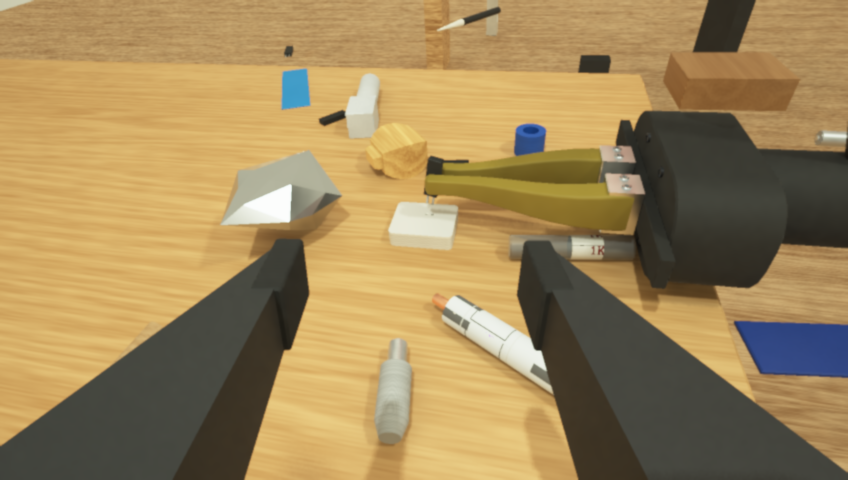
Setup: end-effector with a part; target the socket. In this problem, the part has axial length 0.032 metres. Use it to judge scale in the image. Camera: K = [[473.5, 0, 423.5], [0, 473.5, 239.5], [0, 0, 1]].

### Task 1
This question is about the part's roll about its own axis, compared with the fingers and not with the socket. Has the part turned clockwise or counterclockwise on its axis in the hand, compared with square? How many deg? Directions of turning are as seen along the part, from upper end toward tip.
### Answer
Hard to tell from this view: probably between 50.0 degrees clockwise and 2.0 degrees clockwise. A closer look or another angle would help.

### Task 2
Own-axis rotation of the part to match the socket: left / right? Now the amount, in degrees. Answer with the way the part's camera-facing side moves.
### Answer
Hard to tell from this view: probably between 3.0 degrees right and 51.0 degrees right. A closer look or another angle would help.

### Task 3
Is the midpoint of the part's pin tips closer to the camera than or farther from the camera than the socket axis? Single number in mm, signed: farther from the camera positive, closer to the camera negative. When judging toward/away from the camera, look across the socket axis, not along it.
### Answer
3.1

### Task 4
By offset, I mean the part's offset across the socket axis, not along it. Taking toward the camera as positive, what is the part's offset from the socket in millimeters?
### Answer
-3.1 mm

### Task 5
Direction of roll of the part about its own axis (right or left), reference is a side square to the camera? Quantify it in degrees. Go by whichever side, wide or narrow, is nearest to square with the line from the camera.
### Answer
Hard to tell from this view: somewhere between 36.0 degrees left and 11.0 degrees right. A closer look or another angle would help.

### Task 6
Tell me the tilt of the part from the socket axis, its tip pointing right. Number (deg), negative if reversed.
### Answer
-8.5

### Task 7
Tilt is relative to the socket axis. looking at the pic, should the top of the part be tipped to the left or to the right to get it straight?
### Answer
left

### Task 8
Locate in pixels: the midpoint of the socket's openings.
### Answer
x=429, y=214

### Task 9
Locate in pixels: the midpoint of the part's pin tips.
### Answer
x=429, y=203

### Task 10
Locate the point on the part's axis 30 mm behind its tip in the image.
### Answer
x=435, y=161

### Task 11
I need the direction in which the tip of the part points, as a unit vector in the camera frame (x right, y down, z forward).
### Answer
[-0.10, 0.73, 0.68]

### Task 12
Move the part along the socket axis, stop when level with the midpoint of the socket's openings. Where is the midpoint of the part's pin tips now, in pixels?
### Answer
x=430, y=211

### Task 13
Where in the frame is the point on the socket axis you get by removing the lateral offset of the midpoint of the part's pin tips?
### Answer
x=429, y=206

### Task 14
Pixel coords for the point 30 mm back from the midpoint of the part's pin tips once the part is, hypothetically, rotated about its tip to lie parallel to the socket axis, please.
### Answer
x=427, y=159
